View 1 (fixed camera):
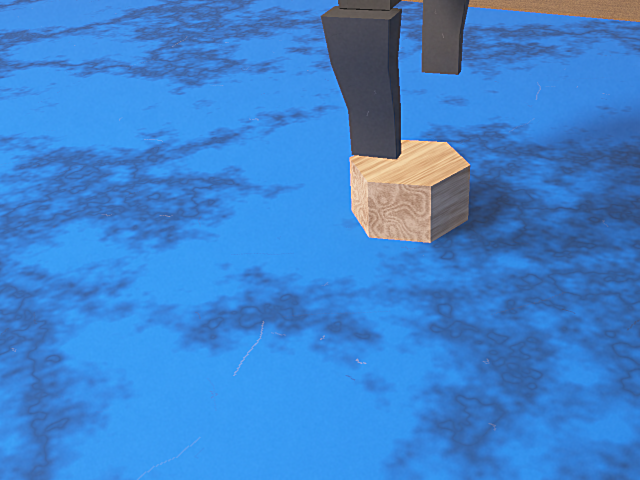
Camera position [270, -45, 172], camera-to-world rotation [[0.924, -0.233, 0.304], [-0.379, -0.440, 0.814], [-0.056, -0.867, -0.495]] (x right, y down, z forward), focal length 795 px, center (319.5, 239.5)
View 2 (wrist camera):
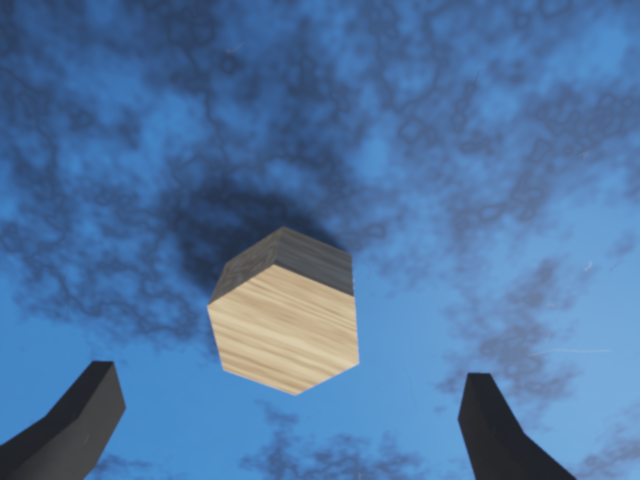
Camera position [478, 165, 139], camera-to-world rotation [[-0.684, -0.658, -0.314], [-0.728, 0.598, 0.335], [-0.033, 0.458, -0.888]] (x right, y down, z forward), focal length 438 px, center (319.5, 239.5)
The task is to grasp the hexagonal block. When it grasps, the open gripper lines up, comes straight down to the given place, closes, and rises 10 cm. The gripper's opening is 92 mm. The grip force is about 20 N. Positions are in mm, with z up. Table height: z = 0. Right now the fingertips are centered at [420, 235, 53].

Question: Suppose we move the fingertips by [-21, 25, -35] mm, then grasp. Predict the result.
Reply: A finger catches its edge, and pushes it aside.

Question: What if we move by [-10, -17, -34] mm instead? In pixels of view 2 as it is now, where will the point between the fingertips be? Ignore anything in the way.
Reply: [357, 304]
